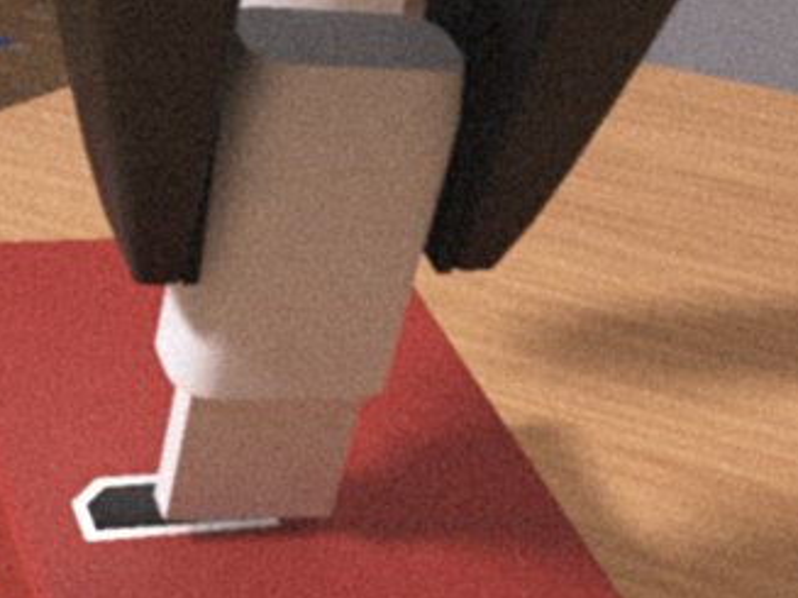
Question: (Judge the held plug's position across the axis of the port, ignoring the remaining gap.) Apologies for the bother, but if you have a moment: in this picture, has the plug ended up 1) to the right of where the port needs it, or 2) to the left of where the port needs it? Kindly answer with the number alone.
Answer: 1

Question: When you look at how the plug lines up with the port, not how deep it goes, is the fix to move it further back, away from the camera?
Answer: Yes

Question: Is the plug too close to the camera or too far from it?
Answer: Too close

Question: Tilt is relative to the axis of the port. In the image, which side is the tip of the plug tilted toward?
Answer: Left

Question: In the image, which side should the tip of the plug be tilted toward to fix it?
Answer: Right
